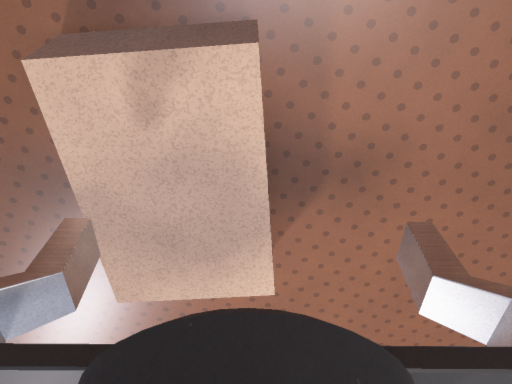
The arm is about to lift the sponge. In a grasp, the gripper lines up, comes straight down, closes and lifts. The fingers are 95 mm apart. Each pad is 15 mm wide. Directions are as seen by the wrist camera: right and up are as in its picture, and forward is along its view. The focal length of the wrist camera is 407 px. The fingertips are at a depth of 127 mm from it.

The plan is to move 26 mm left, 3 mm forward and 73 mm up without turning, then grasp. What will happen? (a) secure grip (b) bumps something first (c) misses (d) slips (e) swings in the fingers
d
